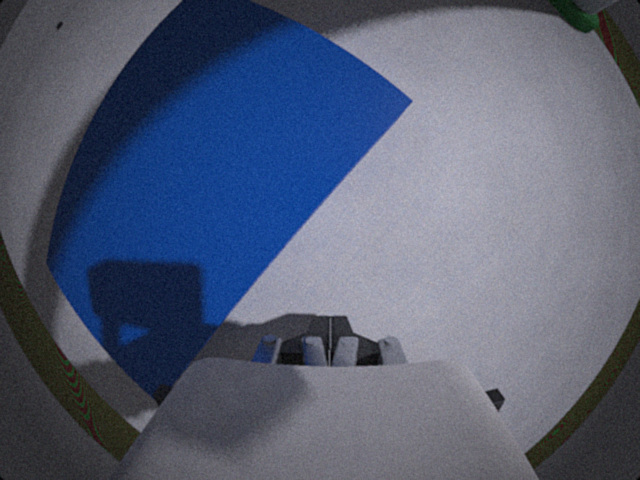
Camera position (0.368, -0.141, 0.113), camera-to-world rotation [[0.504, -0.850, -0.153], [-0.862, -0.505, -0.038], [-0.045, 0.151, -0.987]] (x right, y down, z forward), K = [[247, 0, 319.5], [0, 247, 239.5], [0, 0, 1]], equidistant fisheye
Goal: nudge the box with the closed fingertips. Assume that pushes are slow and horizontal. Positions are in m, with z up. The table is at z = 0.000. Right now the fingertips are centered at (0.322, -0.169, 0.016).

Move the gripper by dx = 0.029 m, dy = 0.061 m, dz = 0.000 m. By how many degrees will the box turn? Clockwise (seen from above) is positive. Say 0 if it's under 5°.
-14
